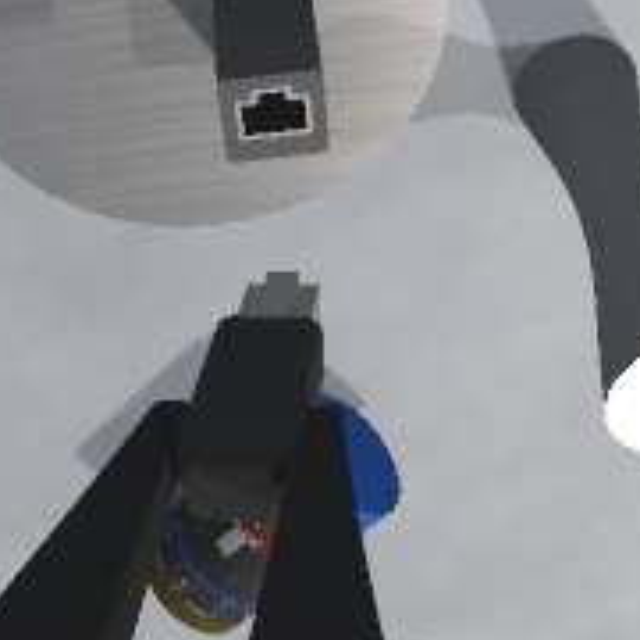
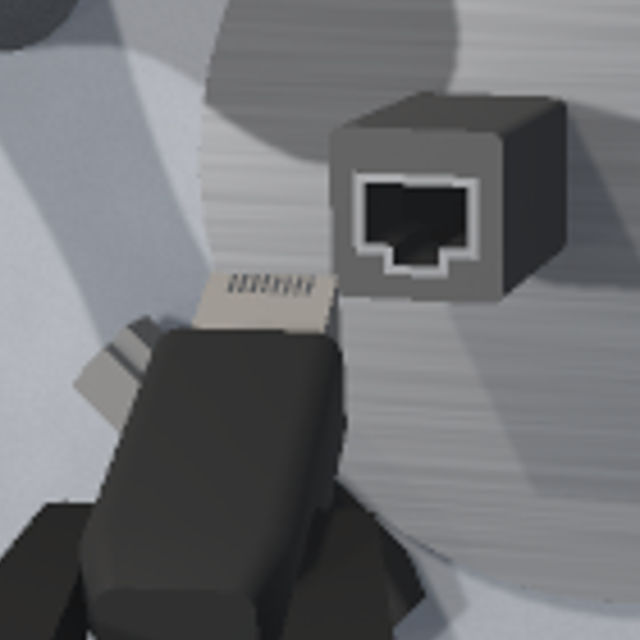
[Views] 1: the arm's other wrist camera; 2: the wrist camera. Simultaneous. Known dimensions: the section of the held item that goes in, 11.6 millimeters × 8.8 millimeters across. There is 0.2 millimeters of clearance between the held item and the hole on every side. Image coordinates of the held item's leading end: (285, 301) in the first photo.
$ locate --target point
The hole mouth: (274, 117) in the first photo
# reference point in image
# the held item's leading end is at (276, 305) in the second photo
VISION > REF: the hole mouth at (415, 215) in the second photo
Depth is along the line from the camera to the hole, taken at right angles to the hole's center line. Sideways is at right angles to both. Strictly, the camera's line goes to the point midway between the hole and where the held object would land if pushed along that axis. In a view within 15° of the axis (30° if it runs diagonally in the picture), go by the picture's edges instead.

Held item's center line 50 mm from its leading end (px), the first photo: (232, 486)
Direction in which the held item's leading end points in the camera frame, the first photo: [0.03, -0.52, 0.85]
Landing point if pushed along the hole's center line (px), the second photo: (426, 215)
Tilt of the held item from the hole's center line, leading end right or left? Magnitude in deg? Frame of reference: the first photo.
Right, 11 degrees
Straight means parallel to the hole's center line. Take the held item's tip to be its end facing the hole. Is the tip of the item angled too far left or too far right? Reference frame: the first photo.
Too far right
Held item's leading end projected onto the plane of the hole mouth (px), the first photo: (267, 118)
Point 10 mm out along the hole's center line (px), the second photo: (389, 231)
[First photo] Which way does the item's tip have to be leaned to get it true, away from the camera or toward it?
Toward
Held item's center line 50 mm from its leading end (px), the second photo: (181, 624)
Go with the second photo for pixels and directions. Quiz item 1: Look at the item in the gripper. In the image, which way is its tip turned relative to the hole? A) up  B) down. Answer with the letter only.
A
